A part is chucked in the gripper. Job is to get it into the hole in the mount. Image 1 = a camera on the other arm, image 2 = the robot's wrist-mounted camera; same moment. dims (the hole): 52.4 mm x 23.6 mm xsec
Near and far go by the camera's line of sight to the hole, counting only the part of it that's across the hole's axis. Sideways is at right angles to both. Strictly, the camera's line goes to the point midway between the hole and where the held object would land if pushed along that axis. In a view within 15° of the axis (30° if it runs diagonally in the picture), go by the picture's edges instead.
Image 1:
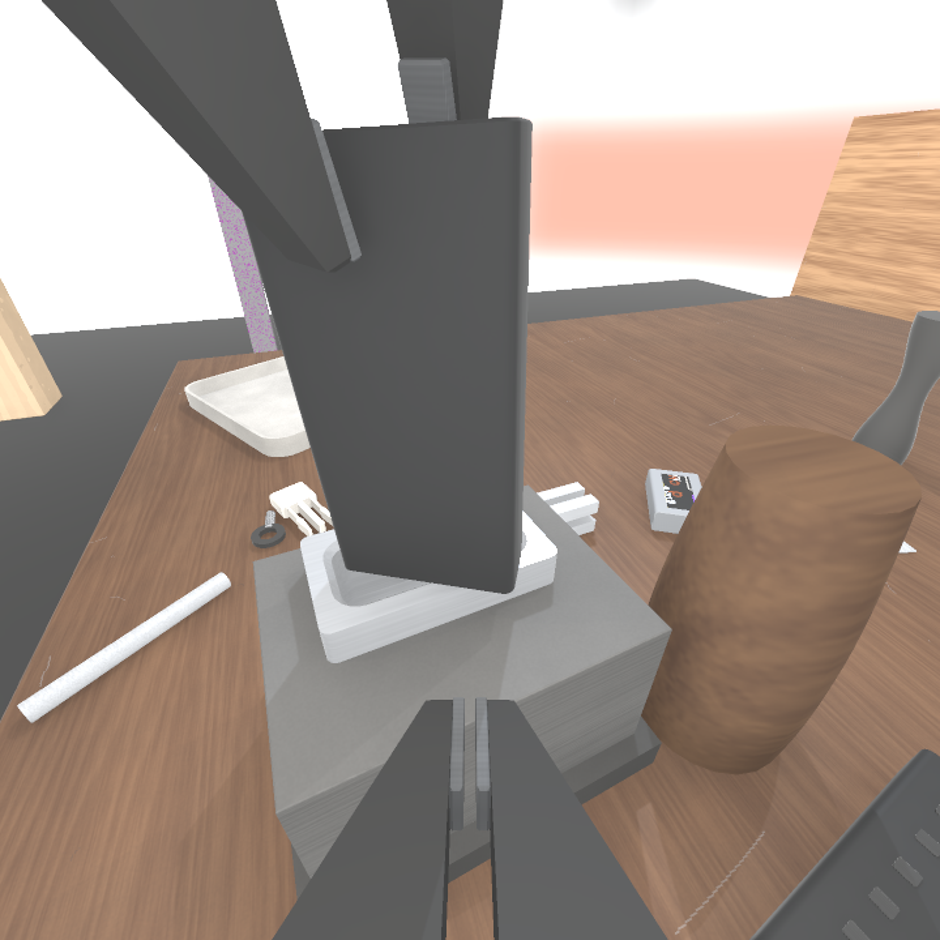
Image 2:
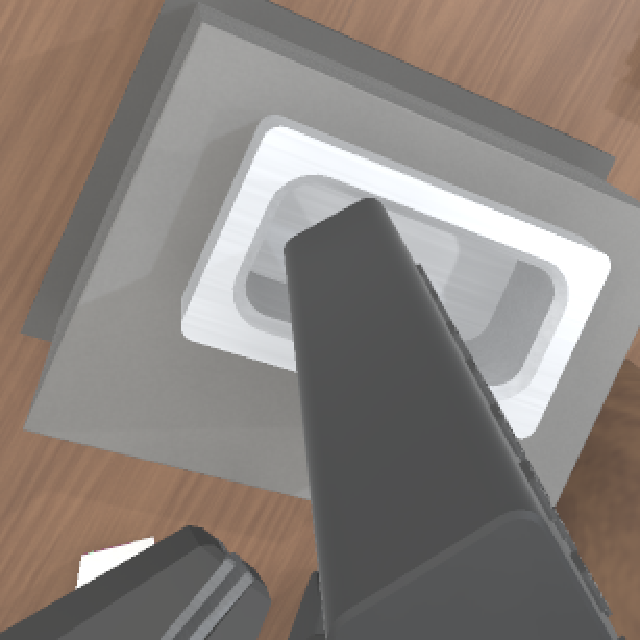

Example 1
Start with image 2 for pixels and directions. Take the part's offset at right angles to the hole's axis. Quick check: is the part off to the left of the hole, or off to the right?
It's off to the left.
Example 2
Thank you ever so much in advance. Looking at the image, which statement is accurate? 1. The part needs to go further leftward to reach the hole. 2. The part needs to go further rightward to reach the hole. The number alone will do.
2
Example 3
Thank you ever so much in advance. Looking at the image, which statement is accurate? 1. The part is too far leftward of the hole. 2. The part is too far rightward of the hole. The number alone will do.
1
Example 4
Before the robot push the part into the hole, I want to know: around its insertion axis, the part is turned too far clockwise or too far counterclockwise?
Too far clockwise
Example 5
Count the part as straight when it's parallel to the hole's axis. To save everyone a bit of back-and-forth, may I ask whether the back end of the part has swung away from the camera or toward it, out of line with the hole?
Toward
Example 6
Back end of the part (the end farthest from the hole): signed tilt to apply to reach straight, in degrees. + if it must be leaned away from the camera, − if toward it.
2°
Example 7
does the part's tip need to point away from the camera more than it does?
no
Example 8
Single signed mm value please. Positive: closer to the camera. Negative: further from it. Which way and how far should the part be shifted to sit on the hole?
3.7
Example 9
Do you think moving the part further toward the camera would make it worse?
No
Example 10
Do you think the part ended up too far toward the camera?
No
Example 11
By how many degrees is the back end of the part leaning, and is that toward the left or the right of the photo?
3°, toward the left.
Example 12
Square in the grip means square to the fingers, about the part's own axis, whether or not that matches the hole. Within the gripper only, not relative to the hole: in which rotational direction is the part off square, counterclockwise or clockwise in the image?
Counterclockwise
